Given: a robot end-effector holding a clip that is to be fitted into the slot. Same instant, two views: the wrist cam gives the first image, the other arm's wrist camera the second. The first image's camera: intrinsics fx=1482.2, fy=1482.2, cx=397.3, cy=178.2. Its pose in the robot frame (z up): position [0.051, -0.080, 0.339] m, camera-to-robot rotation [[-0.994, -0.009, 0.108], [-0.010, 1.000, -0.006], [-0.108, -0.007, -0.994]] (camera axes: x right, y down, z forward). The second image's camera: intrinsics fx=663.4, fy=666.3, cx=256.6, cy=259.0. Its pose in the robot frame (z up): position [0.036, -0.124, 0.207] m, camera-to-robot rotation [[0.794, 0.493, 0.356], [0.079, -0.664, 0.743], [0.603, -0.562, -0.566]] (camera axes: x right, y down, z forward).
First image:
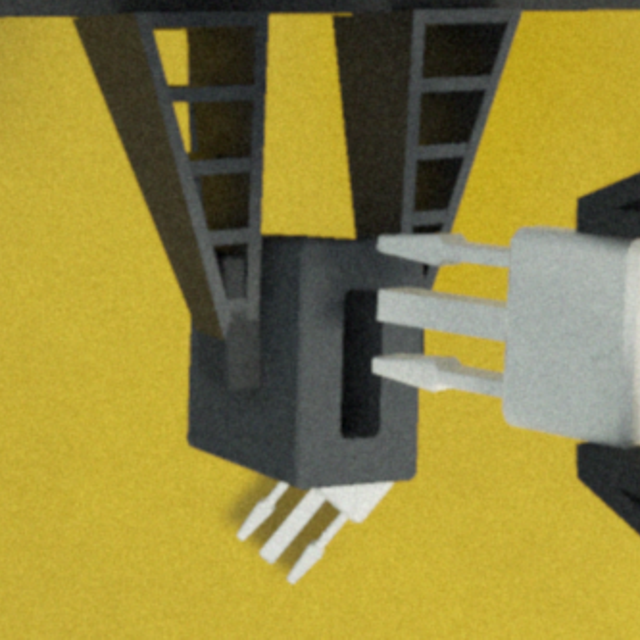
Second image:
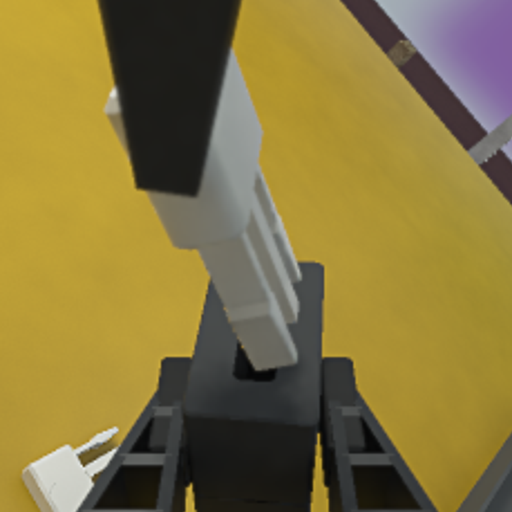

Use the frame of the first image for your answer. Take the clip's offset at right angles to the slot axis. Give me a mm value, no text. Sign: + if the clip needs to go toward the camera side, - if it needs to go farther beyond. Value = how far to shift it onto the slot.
-5
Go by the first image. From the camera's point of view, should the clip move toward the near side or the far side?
Toward the far side.
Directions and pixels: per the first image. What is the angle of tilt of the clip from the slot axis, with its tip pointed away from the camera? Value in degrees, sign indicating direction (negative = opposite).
-19.2
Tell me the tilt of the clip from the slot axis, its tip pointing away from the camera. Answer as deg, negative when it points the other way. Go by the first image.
-19.2
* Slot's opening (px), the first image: (361, 363)
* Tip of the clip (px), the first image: (389, 302)
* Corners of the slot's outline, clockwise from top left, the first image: (343, 289), (384, 289), (379, 437), (339, 439)
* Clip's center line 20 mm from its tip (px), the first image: (521, 323)
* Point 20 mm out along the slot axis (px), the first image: (444, 381)
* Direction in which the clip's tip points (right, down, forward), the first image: [-0.77, -0.07, 0.64]
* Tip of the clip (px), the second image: (279, 318)
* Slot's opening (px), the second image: (260, 328)
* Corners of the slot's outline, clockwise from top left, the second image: (247, 282), (285, 284), (275, 382), (231, 379)
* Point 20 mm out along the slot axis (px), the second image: (259, 224)
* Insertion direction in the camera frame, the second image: [0.01, 0.75, 0.67]
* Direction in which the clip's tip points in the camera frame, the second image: [0.32, 0.76, 0.56]
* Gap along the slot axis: 12 mm
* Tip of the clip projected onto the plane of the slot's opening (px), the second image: (277, 377)
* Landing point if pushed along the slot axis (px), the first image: (341, 296)
